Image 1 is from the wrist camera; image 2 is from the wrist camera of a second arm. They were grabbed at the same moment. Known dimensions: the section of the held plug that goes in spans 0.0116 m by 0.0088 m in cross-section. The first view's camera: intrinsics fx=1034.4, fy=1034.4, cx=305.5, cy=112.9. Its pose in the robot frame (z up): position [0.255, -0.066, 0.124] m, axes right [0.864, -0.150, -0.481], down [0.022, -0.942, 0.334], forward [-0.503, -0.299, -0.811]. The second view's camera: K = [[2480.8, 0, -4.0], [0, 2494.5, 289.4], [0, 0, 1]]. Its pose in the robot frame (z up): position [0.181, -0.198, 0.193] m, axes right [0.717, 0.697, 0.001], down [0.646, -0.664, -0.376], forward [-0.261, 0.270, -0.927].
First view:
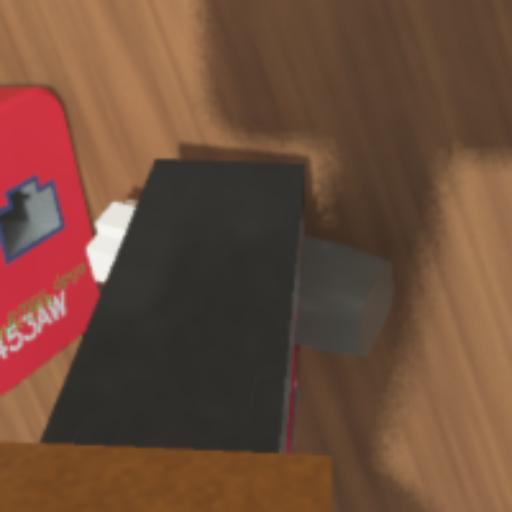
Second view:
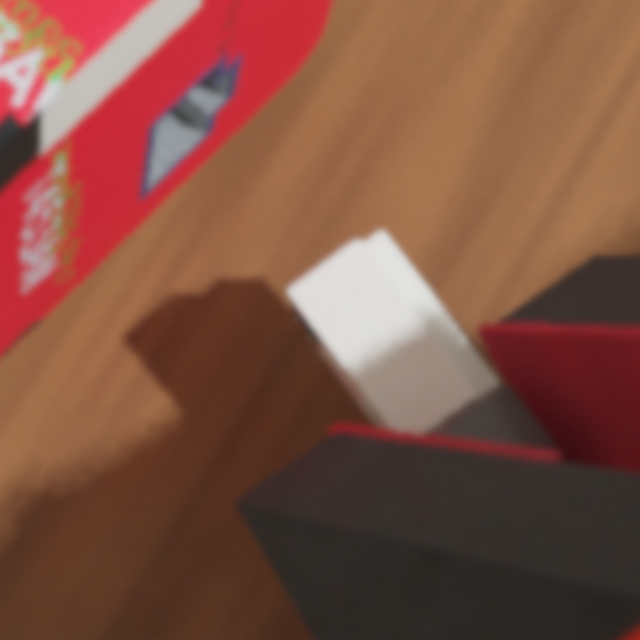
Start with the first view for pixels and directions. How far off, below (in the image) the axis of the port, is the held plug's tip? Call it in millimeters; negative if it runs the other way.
1
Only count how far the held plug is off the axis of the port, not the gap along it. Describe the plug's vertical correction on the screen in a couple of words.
Move it up
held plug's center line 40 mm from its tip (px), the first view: x=349, y=301
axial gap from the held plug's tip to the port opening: 16 mm
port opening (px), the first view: x=30, y=220
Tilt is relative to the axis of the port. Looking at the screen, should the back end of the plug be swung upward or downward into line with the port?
upward
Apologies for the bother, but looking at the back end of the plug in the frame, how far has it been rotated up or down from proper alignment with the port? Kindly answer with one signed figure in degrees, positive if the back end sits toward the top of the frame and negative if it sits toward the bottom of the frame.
-7°
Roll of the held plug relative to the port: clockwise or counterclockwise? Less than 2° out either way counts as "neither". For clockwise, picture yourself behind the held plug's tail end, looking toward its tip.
counterclockwise
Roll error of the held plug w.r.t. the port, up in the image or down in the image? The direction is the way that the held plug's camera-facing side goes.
down
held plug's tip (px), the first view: x=110, y=238
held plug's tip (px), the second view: x=324, y=276
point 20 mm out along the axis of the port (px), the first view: x=125, y=230
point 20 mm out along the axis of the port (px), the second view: x=372, y=292
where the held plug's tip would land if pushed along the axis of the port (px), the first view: x=32, y=230
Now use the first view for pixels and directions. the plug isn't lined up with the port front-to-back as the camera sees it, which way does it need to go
forward, toward the camera
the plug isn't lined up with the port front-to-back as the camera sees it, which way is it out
back, away from the camera
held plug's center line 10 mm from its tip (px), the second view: x=402, y=380
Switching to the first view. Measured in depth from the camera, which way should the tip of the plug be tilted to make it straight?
Away from the camera
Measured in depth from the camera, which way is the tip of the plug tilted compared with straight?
Toward the camera
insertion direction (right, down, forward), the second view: [-0.72, -0.65, 0.26]
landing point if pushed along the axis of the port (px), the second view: x=167, y=142
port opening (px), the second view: x=182, y=128
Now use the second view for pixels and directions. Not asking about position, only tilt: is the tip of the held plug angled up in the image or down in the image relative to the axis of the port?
up
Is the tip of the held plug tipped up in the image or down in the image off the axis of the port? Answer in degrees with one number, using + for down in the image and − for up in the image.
-12
